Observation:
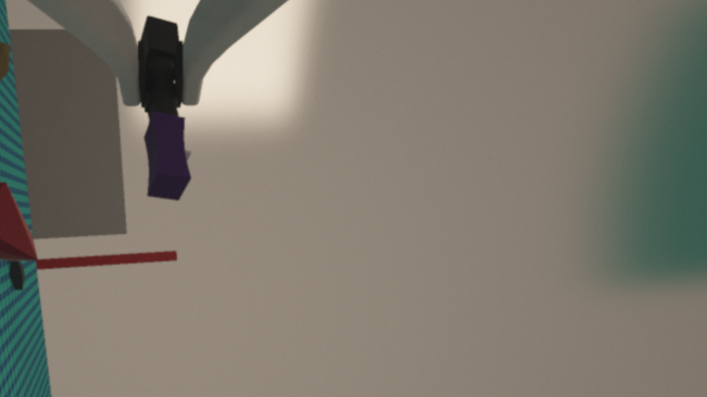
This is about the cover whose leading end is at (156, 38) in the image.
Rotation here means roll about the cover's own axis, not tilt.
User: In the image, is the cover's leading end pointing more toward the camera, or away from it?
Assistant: Away
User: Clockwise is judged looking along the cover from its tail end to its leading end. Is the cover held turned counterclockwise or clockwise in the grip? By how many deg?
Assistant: 18° clockwise
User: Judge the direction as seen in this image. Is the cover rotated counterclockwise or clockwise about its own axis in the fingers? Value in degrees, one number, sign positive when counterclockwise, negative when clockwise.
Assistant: -18
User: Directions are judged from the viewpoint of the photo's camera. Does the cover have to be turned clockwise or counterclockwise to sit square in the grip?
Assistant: Counterclockwise
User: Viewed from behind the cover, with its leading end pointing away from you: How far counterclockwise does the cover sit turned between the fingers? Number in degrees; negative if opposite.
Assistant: -18
